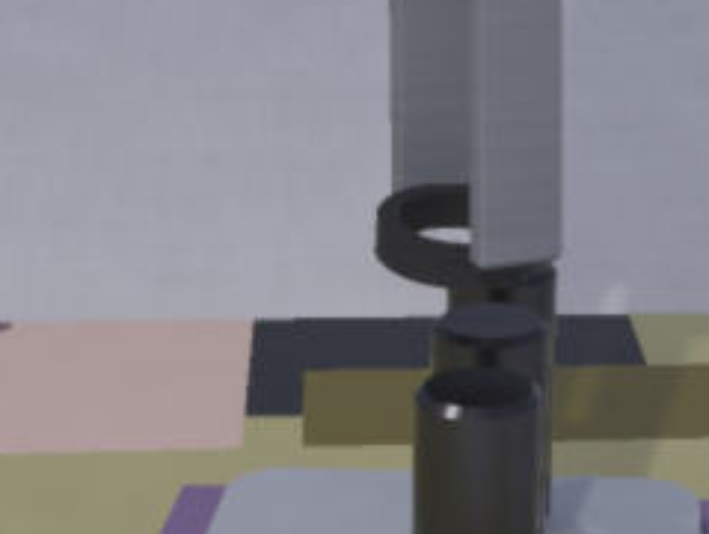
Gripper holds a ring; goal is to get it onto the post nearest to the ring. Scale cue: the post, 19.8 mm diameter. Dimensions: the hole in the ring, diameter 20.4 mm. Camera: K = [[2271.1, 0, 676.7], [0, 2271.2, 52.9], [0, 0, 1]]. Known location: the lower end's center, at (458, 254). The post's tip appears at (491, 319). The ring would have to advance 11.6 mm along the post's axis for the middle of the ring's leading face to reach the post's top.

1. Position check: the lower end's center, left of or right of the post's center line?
Left
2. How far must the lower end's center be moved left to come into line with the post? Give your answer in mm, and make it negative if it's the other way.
-6
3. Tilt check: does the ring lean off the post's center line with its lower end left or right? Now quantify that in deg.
Left, 3°
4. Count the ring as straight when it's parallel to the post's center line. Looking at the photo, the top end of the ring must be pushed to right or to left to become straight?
left
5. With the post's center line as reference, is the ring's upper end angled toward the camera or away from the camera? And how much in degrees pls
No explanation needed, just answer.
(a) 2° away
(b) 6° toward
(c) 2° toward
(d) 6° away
b
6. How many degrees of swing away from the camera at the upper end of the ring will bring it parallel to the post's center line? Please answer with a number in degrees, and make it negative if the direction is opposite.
6
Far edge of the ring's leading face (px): (459, 220)
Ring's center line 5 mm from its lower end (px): (460, 226)
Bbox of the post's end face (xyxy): [439, 302, 542, 337]
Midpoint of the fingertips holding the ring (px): (474, 240)
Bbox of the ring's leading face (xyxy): [374, 220, 540, 290]
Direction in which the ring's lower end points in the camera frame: [-0.10, 0.94, 0.33]
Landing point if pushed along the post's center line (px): (456, 321)
